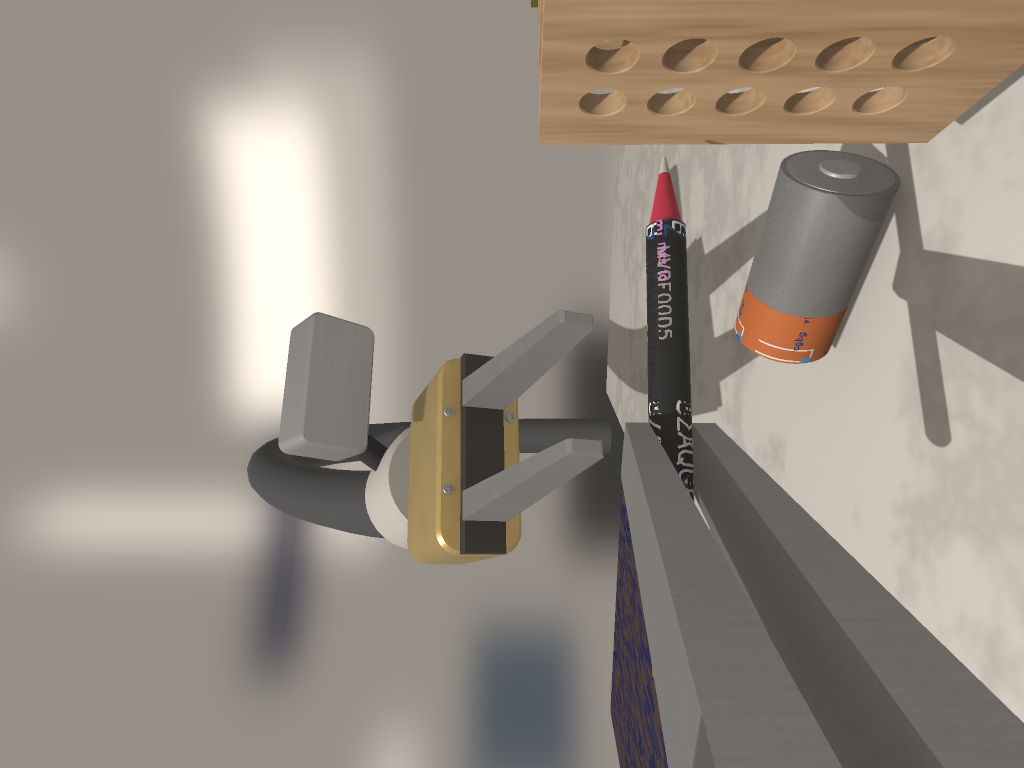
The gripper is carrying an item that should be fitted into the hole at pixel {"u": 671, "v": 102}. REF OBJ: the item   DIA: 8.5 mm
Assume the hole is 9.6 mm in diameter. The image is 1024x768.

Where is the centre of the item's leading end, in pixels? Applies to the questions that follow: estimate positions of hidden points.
x=664, y=158

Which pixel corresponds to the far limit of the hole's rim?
x=671, y=115

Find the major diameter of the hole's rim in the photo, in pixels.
47

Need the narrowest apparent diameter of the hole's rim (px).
26

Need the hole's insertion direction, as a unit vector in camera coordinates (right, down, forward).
[0.00, -0.99, 0.15]

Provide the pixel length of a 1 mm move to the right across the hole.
4.9

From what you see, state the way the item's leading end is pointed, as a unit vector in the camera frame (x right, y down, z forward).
[0.04, -0.97, 0.23]

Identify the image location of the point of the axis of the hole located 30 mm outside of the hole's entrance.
x=676, y=237

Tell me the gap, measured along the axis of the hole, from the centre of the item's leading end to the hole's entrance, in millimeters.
8

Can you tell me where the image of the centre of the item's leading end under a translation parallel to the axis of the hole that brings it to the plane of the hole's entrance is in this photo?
x=663, y=125

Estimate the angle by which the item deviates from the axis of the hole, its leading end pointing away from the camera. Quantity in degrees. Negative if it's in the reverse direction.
5.2

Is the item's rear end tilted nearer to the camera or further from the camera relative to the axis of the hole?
nearer

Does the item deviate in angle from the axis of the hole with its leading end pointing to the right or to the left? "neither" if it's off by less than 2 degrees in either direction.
neither

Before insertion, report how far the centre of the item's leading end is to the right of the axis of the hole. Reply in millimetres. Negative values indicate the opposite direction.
-2

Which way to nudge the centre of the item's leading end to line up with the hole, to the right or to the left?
right

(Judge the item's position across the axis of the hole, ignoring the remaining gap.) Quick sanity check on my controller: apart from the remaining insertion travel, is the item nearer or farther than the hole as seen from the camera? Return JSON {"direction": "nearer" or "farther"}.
{"direction": "farther"}
